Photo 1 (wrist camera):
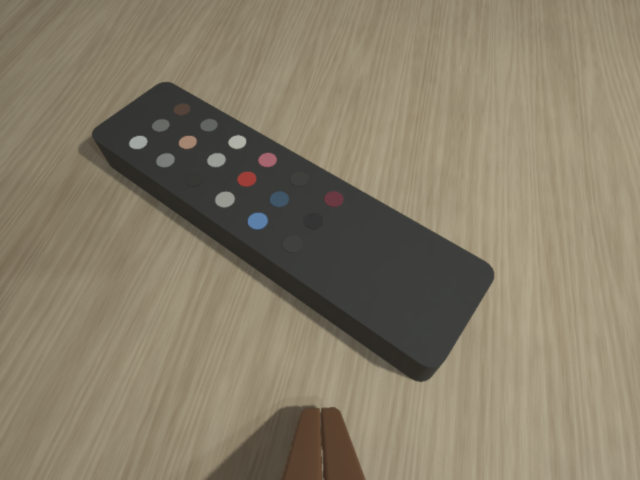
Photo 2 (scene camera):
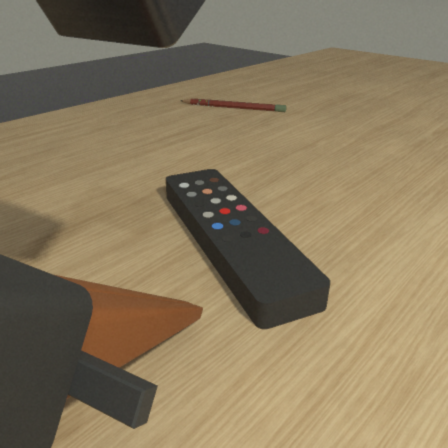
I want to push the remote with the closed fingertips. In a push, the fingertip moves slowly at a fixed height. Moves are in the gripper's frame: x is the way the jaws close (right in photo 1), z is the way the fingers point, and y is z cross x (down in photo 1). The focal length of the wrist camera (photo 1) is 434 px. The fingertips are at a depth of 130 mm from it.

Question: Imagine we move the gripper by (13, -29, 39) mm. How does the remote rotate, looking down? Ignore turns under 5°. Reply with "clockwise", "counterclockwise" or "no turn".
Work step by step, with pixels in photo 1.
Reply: The push goes from (320, 414) to (351, 269).
In photo 1, it goes mostly up.
The center of mass is at (273, 208).
The push's line passes right of the center of mass.
Pushing up, right of the center of mass, turns it counterclockwise.
Answer: counterclockwise
